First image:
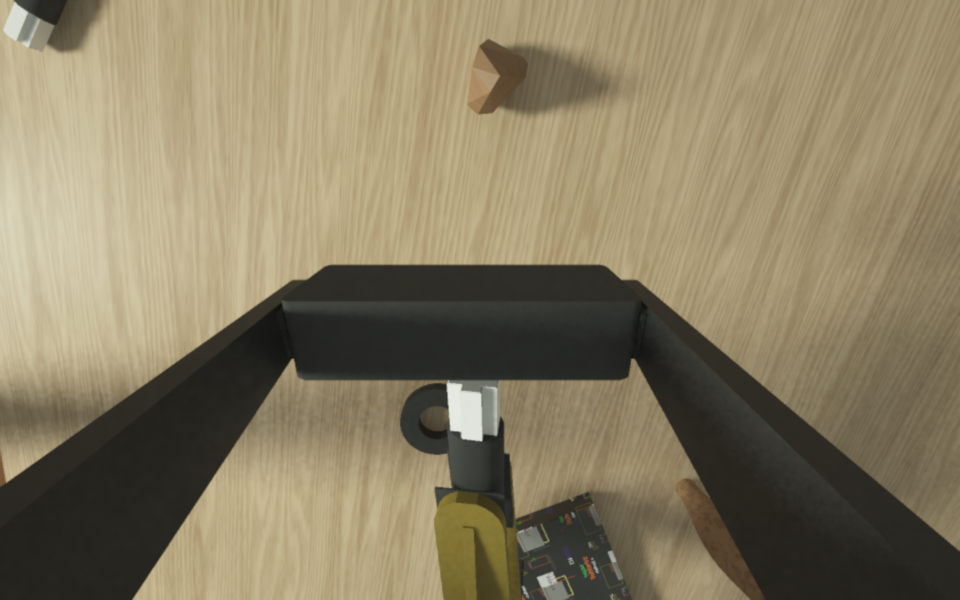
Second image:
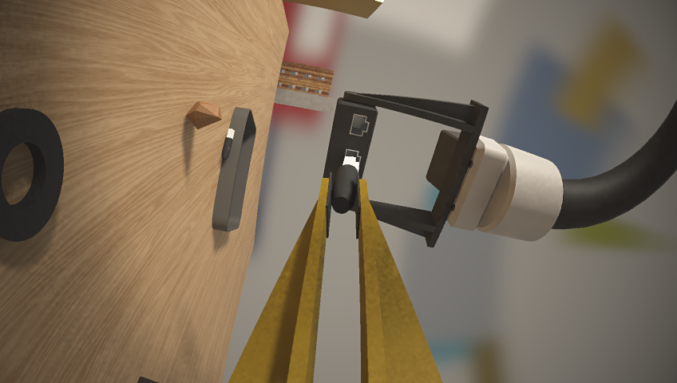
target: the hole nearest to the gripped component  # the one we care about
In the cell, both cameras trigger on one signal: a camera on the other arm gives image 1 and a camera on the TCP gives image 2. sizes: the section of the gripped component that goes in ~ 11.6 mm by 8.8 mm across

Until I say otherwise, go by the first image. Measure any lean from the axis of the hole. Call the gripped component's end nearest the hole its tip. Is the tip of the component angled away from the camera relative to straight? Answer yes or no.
no
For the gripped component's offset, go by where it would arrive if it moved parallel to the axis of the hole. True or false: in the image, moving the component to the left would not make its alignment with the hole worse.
True
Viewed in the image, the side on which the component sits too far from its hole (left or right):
Right
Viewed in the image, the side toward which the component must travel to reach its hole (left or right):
Left
